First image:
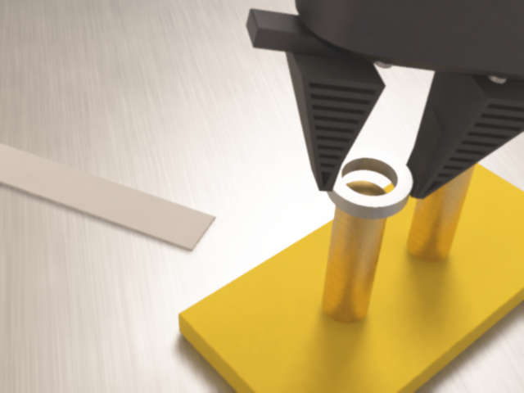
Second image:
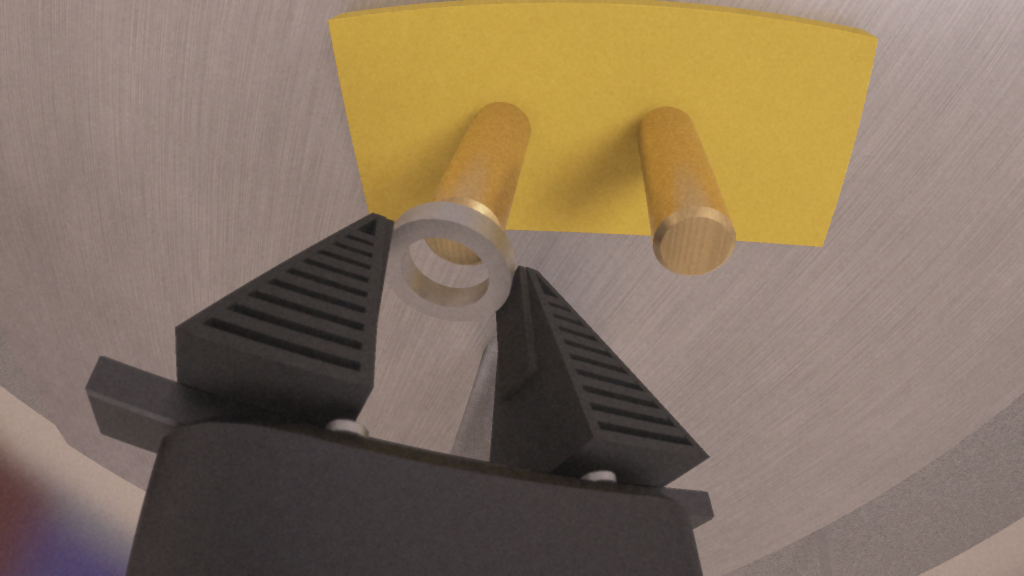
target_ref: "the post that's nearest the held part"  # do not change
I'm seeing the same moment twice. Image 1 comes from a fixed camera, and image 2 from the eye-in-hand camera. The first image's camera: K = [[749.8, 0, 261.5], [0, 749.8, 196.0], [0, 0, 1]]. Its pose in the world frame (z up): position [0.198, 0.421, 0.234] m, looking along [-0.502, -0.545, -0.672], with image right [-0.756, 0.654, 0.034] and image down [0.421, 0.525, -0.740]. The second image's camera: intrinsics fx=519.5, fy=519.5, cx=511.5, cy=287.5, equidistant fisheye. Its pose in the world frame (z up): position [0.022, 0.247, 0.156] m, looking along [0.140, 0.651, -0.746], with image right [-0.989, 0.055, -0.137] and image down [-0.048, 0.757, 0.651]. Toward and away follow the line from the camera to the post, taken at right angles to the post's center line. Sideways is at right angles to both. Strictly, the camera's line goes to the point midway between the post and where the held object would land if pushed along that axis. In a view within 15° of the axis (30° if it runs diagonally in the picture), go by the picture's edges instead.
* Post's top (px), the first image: (363, 194)
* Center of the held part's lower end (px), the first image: (367, 189)
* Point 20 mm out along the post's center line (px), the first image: (371, 147)
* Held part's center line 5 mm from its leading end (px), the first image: (369, 178)
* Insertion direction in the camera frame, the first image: [-0.03, 0.74, 0.67]
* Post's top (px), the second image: (459, 236)
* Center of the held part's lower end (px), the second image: (451, 255)
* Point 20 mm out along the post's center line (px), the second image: (436, 300)
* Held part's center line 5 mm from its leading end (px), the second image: (445, 271)
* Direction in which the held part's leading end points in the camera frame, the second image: [0.16, -0.68, 0.72]
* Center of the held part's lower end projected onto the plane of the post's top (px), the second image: (455, 243)
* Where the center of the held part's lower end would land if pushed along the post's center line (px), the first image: (365, 199)

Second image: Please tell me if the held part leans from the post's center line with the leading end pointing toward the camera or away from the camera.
Toward

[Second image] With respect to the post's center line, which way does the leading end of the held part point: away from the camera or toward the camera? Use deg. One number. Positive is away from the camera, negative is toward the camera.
-2.4

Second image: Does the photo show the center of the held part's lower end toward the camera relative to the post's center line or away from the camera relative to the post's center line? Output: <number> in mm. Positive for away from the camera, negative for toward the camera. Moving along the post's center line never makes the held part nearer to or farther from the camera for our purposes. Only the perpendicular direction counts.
2.1

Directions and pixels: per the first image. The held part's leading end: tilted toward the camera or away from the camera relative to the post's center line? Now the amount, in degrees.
Away, 2.3°

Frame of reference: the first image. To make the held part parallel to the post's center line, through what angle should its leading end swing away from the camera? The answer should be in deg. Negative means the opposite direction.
-2.3
